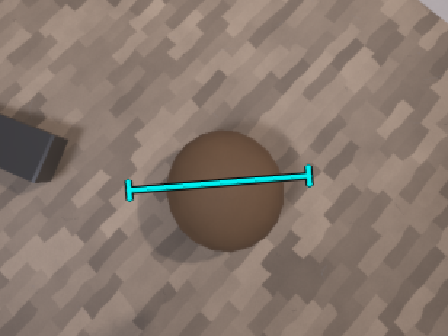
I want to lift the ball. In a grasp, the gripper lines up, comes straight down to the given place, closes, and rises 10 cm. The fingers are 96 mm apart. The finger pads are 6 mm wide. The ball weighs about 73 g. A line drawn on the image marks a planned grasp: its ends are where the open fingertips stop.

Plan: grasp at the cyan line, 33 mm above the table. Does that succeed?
Yes.
